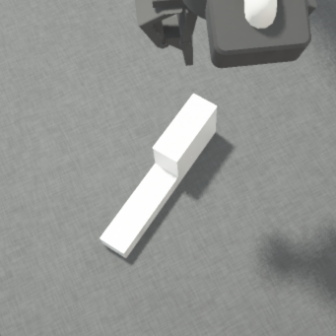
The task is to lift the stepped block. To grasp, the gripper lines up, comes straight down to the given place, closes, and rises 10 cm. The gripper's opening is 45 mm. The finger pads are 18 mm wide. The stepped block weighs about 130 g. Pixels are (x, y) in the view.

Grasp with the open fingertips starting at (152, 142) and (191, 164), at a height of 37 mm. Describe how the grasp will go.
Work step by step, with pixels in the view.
Way in: clear.
The fingers overlap it by 15 mm from their tips.
Width at the pads: 27 mm
Once gripped, the pads press on it head-on.
Weight: about 130 g
Center of mass: (172, 160), 1 mm horizontally from the middle of where it's gripped
The pads can hold that.
Answer: It's held firmly, and lifts cleanly.
